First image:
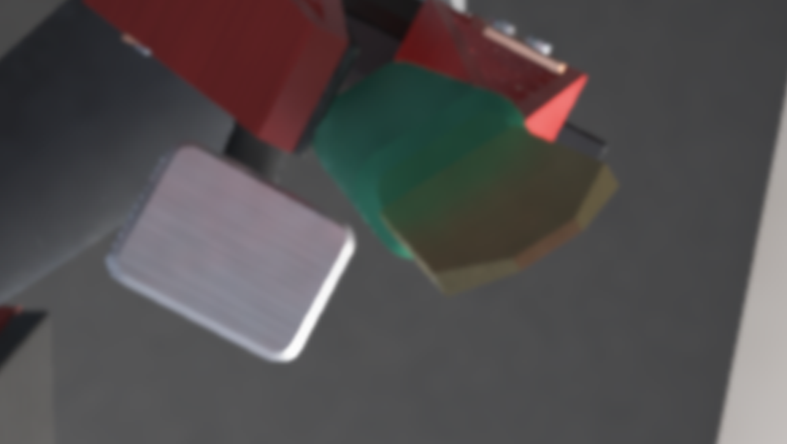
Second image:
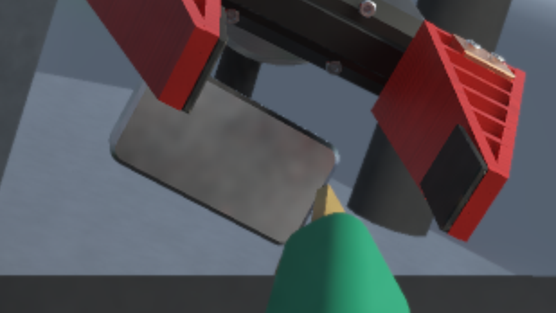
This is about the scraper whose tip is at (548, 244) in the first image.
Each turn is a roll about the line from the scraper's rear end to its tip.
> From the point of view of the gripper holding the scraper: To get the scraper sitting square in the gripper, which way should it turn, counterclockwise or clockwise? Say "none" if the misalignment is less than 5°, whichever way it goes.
Clockwise
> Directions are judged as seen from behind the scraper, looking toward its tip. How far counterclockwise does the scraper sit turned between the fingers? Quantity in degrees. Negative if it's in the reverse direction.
+31.7
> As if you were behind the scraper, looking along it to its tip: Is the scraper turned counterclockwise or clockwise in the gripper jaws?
Counterclockwise
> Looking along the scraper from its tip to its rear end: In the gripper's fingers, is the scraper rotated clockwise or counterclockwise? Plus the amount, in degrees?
Clockwise, 31.7°
